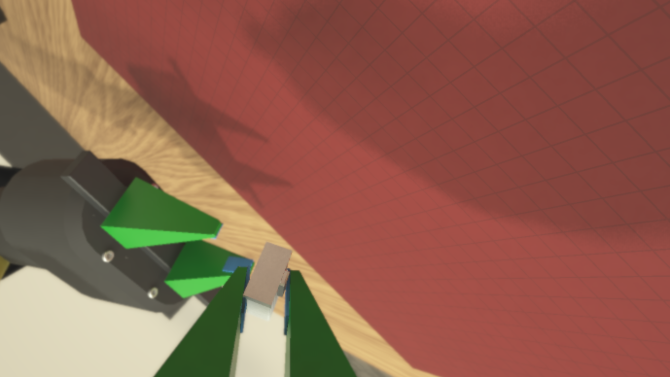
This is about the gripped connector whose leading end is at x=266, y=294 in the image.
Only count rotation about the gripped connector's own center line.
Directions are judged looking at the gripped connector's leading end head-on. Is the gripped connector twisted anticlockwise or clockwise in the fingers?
anticlockwise
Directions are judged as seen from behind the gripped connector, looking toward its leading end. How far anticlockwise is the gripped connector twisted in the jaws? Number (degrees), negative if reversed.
-17
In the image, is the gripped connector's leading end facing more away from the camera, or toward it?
away
